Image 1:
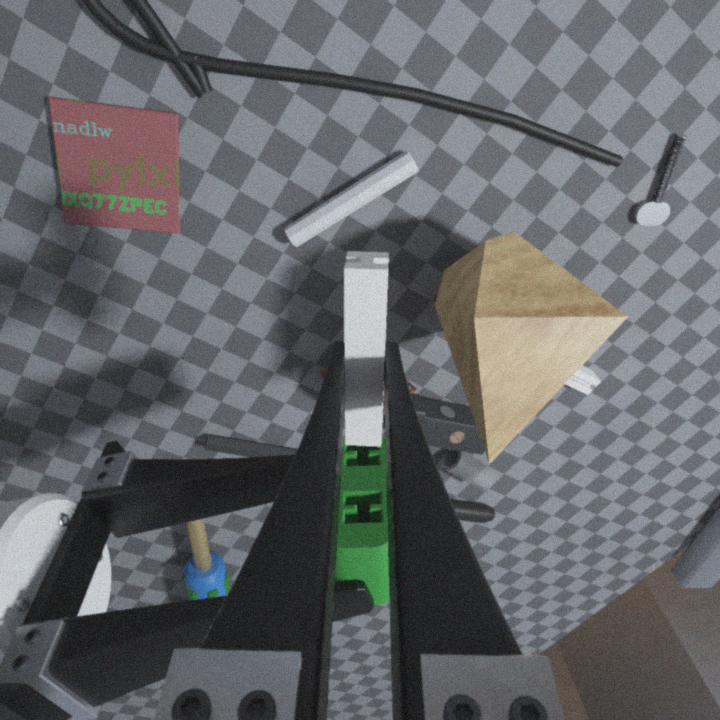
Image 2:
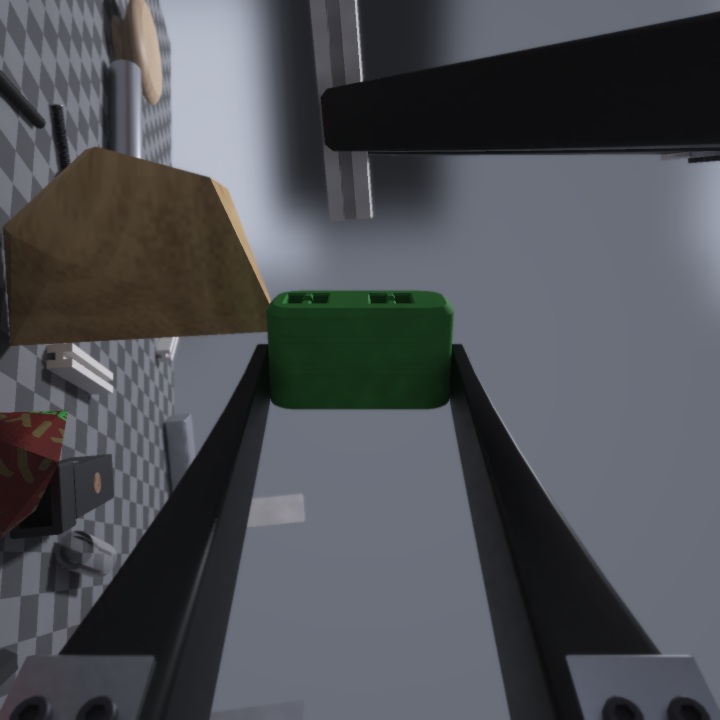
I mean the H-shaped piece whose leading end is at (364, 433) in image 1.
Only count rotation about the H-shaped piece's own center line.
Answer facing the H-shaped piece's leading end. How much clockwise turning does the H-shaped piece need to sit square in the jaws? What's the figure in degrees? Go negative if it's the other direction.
3
